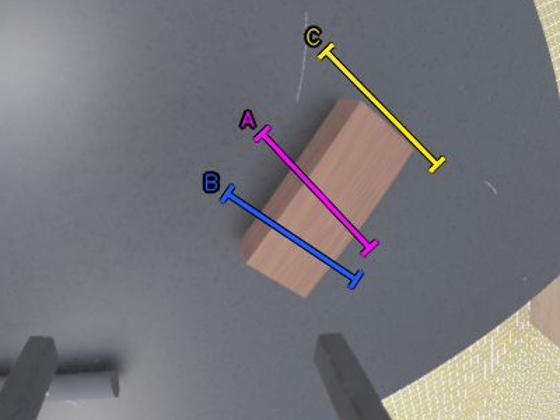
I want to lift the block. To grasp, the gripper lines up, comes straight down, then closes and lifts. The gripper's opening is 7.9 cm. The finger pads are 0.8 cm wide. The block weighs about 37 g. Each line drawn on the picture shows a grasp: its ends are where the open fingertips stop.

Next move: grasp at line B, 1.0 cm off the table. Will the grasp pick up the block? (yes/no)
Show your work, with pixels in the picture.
Open fingertips: [227, 193] and [355, 279]
Way in: clear.
The fingers overlap it by 1.2 cm from their tips.
Width at the pads: 3.3 cm
Once gripped, the pads press on it head-on.
Weight: about 37 g
Center of mass: [325, 197], 2.3 cm horizontally from the middle of where it's gripped
The pads can hold that.
Answer: yes
